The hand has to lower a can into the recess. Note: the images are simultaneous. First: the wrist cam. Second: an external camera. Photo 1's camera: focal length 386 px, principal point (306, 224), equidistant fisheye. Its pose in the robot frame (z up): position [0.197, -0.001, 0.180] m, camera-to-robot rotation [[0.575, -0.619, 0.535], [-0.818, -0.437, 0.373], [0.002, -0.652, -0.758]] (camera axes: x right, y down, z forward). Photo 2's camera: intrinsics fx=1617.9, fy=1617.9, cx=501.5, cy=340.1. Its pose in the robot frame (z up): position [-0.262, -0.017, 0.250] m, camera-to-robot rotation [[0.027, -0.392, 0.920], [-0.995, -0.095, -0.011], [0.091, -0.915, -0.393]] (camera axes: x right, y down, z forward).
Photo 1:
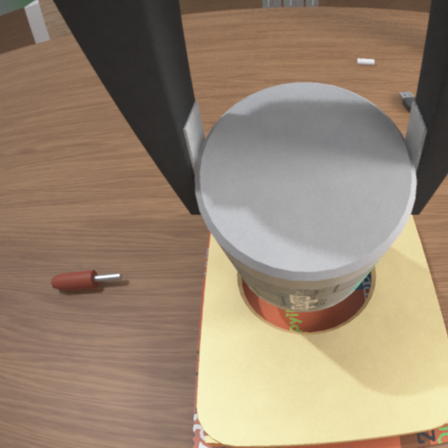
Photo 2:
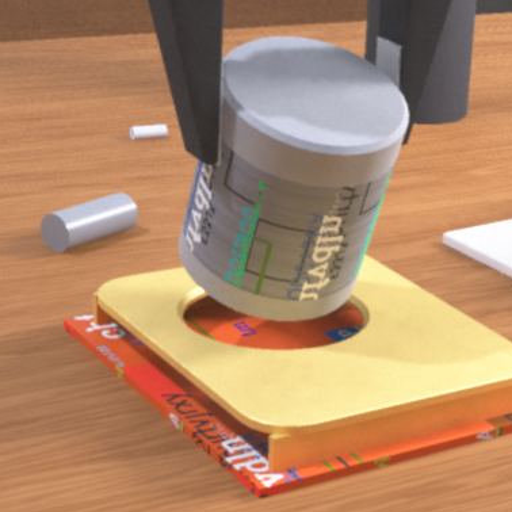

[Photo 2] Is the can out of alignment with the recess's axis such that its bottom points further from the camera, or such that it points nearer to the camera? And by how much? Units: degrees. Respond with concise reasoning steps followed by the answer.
If it were straight, the can would be seen about 69° from end-on
It's seen about 51° from end-on
Its upper end leans 69 - 51 = 18° nearer to the camera, so its bottom points further from the camera
Answer: further, 18°
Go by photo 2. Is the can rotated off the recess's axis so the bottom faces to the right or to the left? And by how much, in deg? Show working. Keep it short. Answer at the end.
Bottom at (267, 263)
50 mm back along its center line: (297, 154)
If it were straight, that would be at (272, 130)
The difference has a component of 26.2 px to the right
At about 2.9 px/mm, that's 26.2 / 2.9 = 9.0 mm
Its upper end leans asin(9.0 / 50) = 10° that way, so its bottom points to the left
Answer: left, 10°
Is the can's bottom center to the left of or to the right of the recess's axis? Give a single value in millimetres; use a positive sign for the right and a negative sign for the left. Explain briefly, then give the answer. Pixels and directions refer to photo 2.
Bottom at (267, 263), recess at (274, 311)
Gap along the axis ≈ 17.6 mm
Pushed straight in, it lands at (265, 308)
Its miss has a component of 8.6 px to the left
Scale that way ≈ 2.75 px/mm
Offset = 8.6 / 2.75 = 3.1 mm
Answer: -3.1
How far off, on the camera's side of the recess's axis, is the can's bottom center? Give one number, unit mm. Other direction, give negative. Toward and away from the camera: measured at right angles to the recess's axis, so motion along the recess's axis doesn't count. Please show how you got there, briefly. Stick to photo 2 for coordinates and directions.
Photo 2: bottom at (267, 263), recess at (274, 311)
Photo 1: bottom at (303, 243), recess at (306, 270)
Let g be the gap along the axis, d the offset away from photo 2's camera, and s the offset to the right in photo 2
s ≈ -3.1 mm
In photo 2 it looks 17.2 mm out along the axis: 0.92 g + 0.38 d = 17.2
In photo 1 it looks 12.8 mm out along the axis: 0.56 g + 0.74 d - 0.37 s = 12.8
Solving: g = 17.7 mm, d = 2.3 mm
Answer: -2.3
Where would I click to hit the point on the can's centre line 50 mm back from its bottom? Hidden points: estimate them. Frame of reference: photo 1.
(304, 202)
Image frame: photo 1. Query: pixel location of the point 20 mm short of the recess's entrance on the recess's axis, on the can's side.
(306, 246)
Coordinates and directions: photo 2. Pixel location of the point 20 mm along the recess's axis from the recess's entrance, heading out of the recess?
(276, 260)
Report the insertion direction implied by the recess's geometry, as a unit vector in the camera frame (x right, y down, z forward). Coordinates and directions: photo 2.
[-0.09, 0.92, 0.39]
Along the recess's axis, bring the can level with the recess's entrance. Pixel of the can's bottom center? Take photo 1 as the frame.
(303, 265)
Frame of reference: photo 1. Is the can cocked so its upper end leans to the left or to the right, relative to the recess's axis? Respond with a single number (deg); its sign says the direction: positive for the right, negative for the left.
+1
